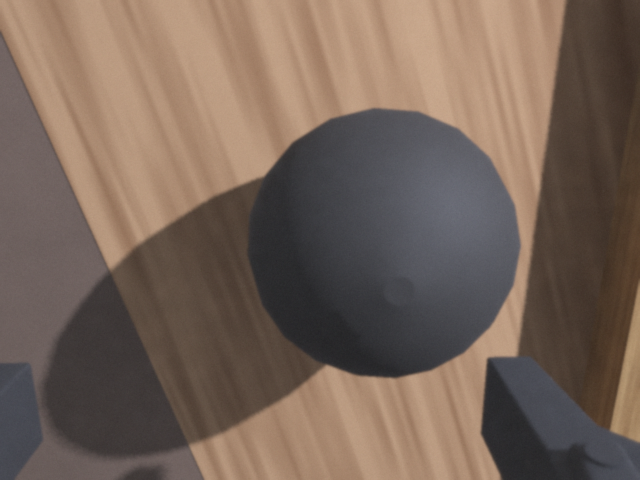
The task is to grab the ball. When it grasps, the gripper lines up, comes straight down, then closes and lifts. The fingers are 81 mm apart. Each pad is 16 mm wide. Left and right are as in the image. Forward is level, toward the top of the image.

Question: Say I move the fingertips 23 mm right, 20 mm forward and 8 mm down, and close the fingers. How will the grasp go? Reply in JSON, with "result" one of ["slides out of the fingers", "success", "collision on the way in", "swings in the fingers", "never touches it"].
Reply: {"result": "slides out of the fingers"}
